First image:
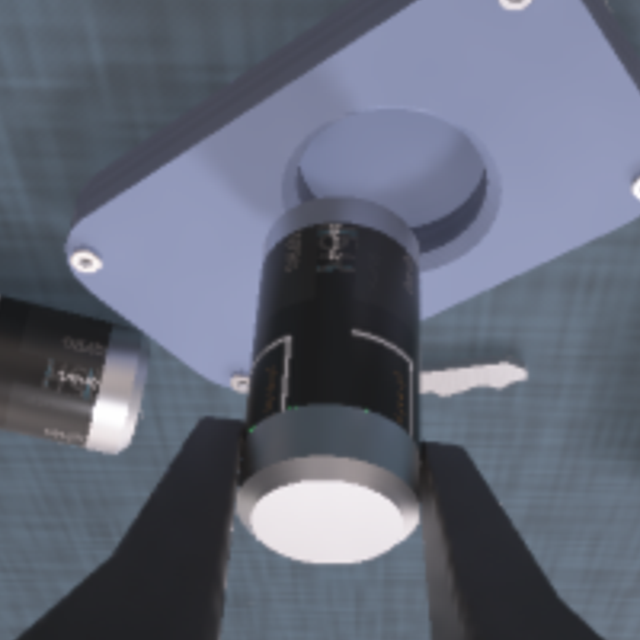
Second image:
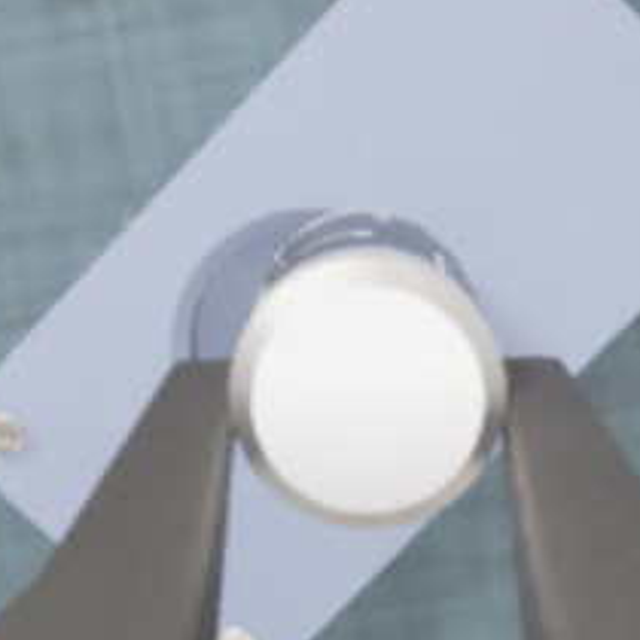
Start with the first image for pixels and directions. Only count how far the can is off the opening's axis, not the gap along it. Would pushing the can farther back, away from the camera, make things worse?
Yes

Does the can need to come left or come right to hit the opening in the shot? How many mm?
Right, 6.7 mm

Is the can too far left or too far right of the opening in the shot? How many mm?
Left, 6.7 mm

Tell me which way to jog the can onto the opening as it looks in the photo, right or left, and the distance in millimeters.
Right, 6.7 millimeters
